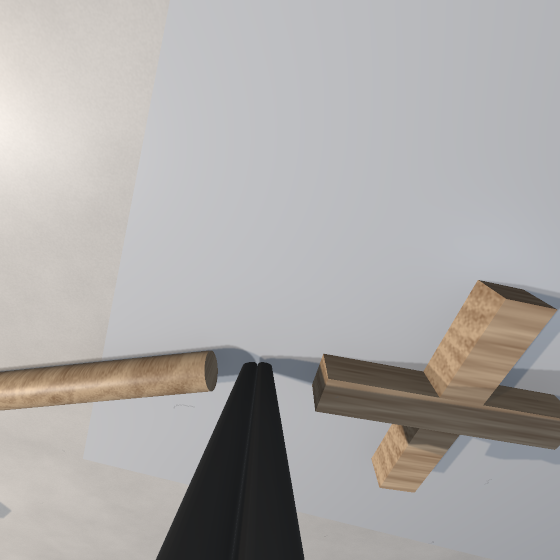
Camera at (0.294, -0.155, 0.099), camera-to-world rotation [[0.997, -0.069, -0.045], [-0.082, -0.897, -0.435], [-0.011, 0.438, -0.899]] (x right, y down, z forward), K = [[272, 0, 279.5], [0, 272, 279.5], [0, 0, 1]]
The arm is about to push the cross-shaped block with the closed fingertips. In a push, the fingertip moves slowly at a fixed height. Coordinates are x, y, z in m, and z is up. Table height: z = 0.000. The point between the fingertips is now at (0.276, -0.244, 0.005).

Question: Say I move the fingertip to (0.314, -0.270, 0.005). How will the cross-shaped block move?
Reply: It slides, and turns counterclockwise by about 10° (seen from above).
